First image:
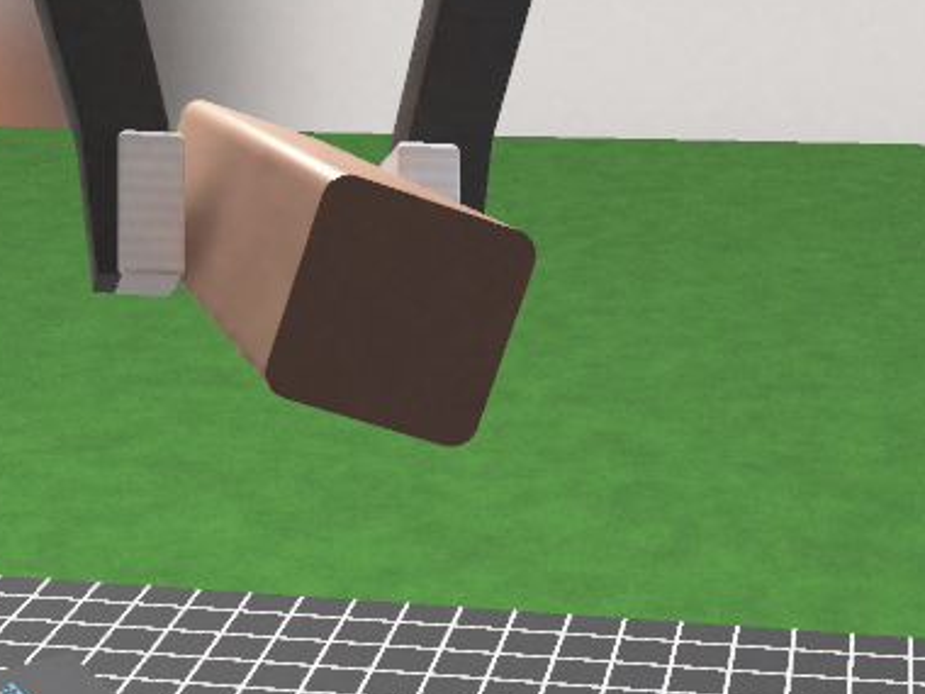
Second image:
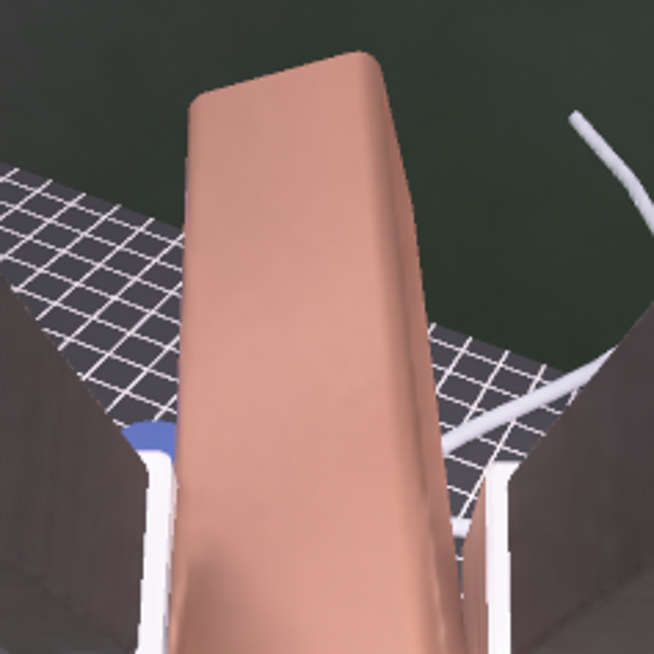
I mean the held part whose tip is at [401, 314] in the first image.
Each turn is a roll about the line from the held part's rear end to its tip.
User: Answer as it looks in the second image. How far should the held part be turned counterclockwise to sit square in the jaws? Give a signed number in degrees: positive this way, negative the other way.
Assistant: -16
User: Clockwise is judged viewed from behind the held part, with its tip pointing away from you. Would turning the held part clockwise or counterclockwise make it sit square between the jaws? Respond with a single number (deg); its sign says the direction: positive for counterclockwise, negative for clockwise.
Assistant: -16
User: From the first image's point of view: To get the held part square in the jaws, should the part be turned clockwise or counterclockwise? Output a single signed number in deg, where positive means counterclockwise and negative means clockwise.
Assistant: 16
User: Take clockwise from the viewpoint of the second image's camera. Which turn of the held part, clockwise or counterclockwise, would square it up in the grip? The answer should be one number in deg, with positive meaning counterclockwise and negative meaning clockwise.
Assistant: -16
